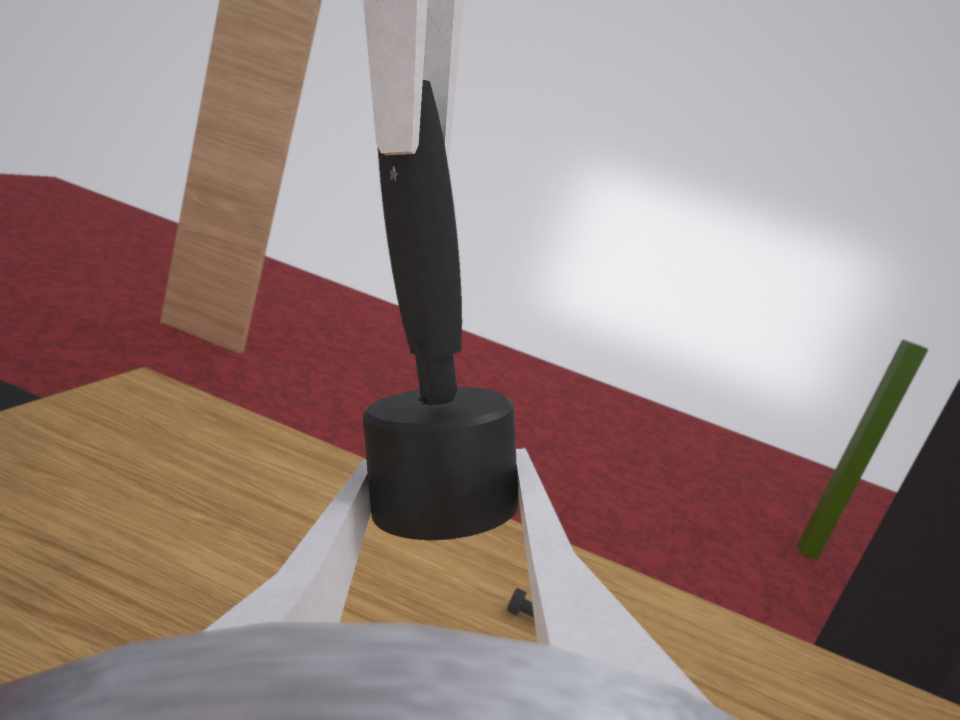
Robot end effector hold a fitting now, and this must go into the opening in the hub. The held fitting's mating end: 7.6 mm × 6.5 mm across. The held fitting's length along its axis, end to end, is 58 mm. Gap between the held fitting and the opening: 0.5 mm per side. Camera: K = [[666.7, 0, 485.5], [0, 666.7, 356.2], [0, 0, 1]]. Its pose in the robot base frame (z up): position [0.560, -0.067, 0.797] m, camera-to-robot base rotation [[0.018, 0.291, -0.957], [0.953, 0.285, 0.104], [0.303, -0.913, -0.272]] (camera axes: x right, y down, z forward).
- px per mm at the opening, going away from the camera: 1.2
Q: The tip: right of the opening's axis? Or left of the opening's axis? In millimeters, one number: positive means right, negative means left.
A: +1.1
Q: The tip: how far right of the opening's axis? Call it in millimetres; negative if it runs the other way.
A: +1.1
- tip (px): (441,400)
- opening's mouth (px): (436,398)
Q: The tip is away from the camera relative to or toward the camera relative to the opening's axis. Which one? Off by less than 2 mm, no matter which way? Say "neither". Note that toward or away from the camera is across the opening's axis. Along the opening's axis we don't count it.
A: toward
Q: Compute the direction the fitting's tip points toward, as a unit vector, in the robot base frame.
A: [0.09, 0.40, -0.91]
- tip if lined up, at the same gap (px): (435,391)
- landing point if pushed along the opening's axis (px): (442,407)
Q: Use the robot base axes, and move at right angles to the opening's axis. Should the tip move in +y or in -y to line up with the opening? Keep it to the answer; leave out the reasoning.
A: -y
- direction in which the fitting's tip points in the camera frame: [0.10, 0.97, 0.20]
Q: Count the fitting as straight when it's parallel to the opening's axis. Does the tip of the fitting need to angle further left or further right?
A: Further left
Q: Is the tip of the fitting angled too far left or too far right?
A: Too far right
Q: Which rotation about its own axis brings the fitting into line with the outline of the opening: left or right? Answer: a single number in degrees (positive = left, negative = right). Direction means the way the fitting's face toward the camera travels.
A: -28.8
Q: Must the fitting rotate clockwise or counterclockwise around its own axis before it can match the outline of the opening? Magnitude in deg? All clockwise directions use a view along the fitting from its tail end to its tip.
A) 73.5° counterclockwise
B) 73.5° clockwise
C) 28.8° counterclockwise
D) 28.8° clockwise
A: C
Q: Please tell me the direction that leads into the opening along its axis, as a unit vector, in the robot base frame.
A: [0.11, 0.35, -0.93]
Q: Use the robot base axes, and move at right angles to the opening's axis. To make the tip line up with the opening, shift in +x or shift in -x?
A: -x
